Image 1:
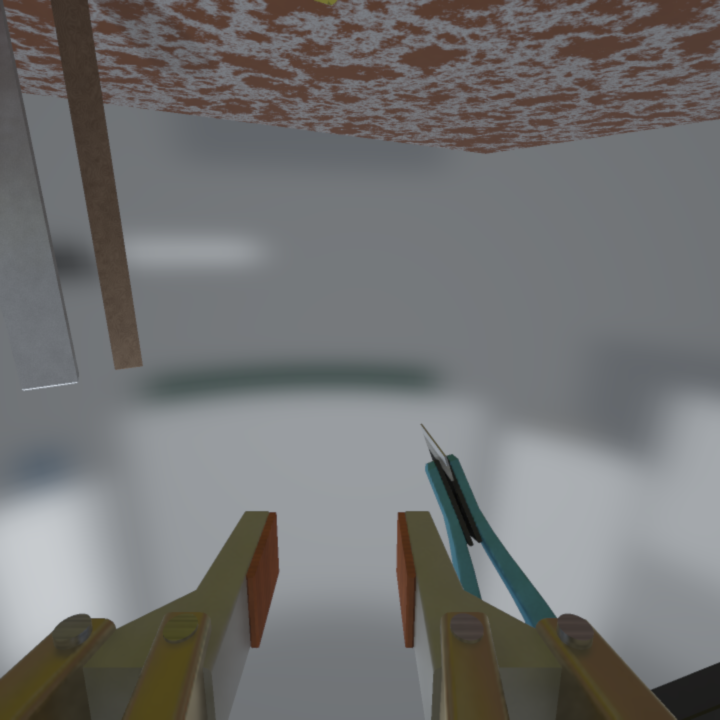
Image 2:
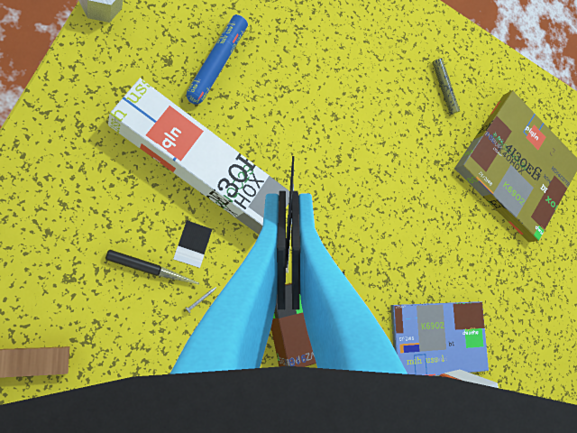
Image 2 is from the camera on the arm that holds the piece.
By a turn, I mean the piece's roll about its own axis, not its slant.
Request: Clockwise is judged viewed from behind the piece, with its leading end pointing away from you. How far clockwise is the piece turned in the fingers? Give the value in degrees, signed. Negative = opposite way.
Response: 4

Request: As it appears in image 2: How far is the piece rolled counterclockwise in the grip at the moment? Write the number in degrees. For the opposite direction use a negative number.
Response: -4

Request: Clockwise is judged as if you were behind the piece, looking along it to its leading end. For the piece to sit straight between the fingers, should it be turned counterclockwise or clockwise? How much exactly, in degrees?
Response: 4° counterclockwise
